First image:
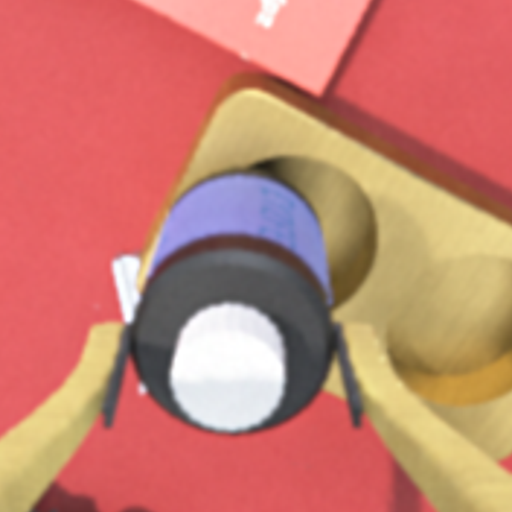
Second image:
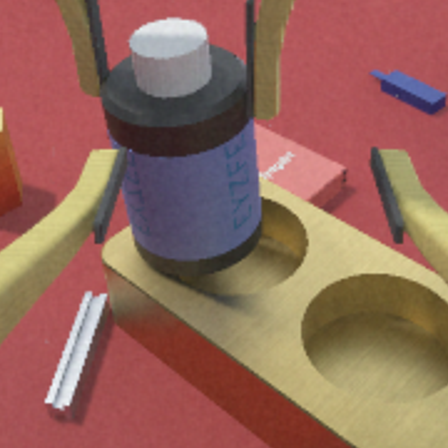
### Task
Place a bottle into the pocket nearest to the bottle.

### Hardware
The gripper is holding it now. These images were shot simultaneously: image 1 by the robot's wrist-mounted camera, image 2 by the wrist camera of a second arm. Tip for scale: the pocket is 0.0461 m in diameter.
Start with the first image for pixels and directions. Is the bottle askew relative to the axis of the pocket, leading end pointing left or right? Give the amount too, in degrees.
right, 3°

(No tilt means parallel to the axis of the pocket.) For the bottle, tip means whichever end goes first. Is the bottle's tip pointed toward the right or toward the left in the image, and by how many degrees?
Toward the right, 3°

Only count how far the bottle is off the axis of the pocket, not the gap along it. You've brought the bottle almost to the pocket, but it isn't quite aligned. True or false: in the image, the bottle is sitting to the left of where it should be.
True

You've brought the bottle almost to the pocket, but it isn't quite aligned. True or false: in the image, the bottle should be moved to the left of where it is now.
False
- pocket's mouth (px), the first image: [290, 242]
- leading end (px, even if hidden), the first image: [242, 245]
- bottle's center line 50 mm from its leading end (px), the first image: [233, 331]
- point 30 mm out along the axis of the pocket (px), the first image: [297, 287]
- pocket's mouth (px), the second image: [236, 241]
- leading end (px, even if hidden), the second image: [199, 232]
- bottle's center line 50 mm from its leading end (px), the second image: [178, 104]
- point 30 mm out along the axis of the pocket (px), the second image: [232, 168]
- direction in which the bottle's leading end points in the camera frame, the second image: [0.07, 0.77, 0.63]
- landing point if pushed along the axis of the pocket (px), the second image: [199, 235]
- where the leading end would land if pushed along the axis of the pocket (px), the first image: [242, 243]
